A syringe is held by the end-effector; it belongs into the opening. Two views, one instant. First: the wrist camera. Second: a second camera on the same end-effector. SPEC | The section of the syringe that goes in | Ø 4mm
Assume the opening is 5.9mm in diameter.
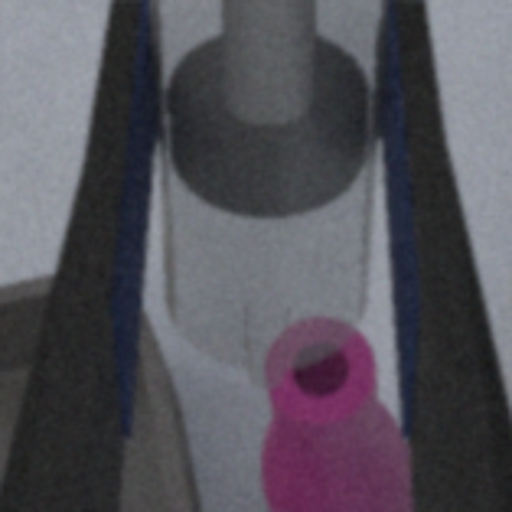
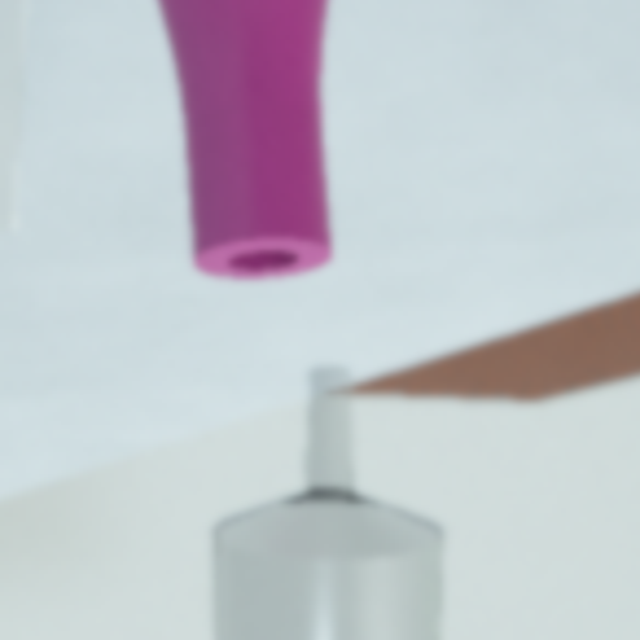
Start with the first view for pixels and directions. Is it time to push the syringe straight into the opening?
Not yet. Swing the syringe's tail end 8 deg left and 17 deg to the near side, pivoting on its tip. Shift the syringe 5.4 mm right and 3.4 mm to the far side. Then slide it straight in.
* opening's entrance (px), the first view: (320, 369)
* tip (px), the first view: (265, 376)
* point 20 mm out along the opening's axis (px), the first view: (308, 292)
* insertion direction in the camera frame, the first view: [0.07, 0.51, 0.86]
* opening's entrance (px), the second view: (263, 260)
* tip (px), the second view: (330, 368)
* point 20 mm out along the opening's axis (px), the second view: (281, 506)
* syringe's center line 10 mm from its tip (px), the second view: (329, 495)
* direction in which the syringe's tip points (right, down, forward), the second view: [0.01, -0.97, -0.25]
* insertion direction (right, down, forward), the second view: [-0.07, -1.00, 0.05]
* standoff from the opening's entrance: 10.0 mm
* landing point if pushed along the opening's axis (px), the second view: (320, 240)
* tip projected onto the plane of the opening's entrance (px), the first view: (274, 411)
